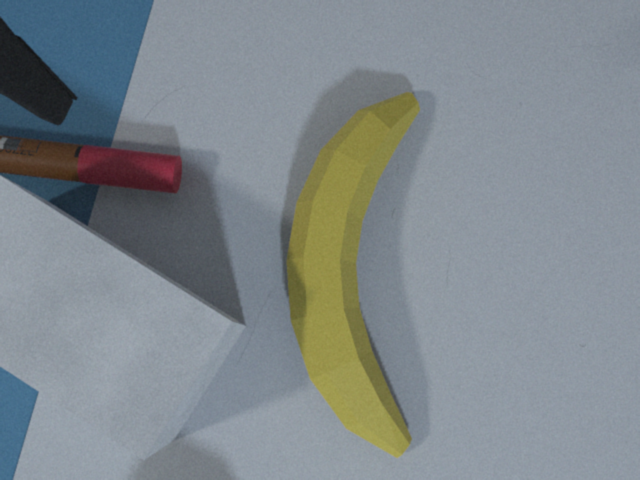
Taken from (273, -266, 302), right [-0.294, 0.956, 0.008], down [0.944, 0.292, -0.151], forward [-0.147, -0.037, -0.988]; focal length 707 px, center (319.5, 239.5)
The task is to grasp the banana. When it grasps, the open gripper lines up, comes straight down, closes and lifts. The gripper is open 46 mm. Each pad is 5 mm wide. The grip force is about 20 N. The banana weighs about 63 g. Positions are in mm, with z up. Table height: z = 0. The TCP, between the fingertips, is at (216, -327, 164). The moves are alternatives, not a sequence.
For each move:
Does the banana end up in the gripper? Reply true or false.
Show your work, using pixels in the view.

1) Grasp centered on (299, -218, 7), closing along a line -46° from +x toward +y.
Open fingertips: (358, 472) and (459, 418)
Their height above the table: 7 mm
Way in: clear.
The fingers overlap it by 3 mm from their tips.
They meet a corner or a slope.
That's too steep for friction to hold.
Answer: false

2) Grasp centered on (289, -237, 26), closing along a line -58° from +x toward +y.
Open fingertips: (315, 426) and (431, 395)
Their height above the table: 26 mm
Way in: clear.
Between the pads: nothing. They close 5 mm short of it.
Answer: false
